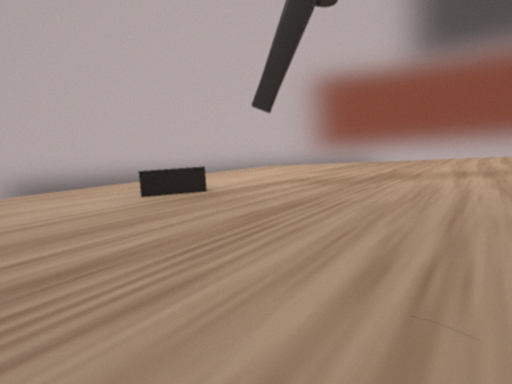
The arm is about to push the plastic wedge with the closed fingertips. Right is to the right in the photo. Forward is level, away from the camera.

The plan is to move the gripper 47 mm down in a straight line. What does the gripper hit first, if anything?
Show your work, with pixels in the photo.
Path of the gripper's tip: (260, 109) to (263, 155)
Height above the table: 74 mm to 28 mm
Nothing is in the way.
Answer: Nothing
